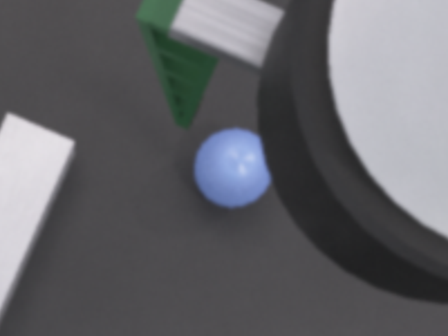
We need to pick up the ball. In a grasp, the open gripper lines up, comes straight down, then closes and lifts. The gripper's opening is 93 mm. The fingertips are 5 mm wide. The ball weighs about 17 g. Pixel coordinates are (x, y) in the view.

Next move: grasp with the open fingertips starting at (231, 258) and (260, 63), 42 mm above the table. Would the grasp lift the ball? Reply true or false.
false
